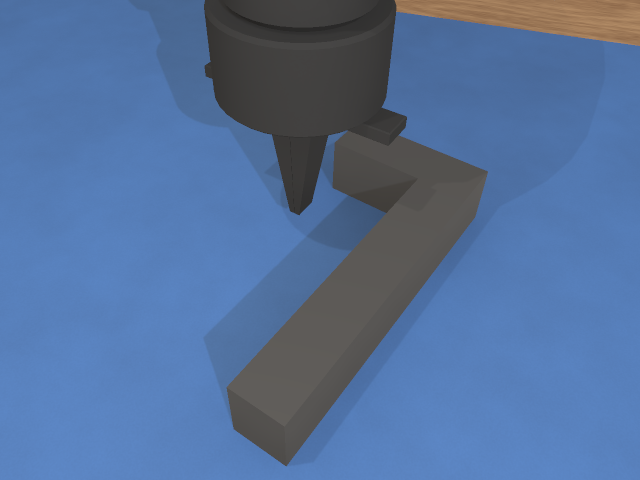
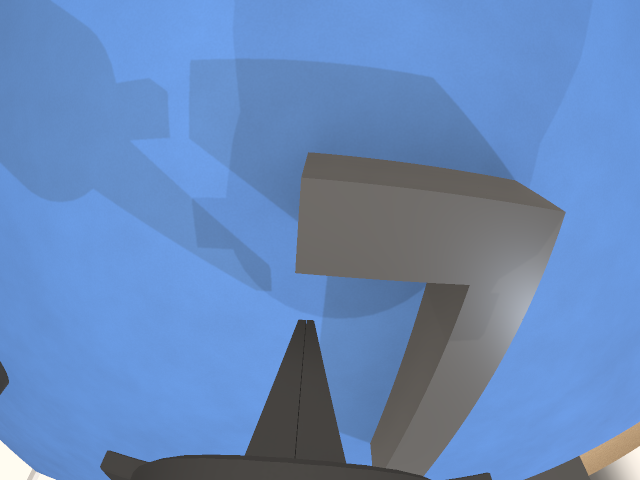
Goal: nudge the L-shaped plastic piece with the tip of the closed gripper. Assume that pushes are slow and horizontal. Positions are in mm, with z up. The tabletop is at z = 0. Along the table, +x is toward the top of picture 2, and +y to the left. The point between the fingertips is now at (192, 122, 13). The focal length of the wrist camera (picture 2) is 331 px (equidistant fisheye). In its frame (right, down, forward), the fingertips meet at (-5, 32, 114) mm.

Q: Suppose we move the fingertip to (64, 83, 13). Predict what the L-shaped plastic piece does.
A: It slides along with almost no turn.

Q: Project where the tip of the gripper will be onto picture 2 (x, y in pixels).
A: (374, 474)
